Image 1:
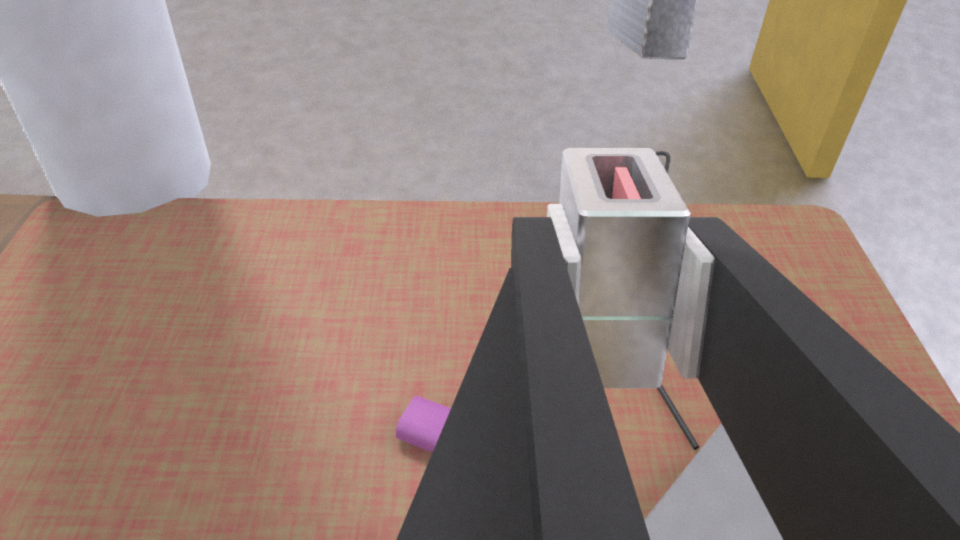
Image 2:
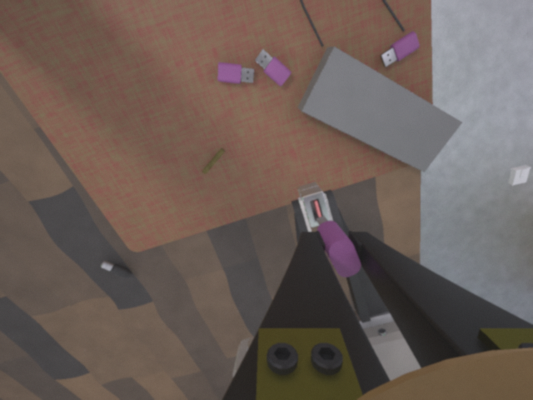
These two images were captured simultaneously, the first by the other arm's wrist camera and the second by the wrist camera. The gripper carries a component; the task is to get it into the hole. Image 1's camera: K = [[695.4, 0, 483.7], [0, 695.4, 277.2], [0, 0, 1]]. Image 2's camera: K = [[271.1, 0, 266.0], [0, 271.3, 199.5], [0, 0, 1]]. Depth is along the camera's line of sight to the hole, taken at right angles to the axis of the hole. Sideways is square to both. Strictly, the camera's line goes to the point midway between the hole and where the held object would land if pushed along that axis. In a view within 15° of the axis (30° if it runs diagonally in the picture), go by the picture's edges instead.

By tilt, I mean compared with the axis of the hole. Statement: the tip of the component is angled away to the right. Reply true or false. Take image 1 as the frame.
false
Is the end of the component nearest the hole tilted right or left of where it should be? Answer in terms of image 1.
left
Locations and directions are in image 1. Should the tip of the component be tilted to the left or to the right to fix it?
The tip should be tilted to the right.
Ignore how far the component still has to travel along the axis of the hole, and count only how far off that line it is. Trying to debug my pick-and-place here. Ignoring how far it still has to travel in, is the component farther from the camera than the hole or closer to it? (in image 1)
Closer
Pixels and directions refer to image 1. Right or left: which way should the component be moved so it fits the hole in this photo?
left
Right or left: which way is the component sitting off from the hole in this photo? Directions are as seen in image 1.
right
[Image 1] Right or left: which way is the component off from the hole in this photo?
It's off to the right.
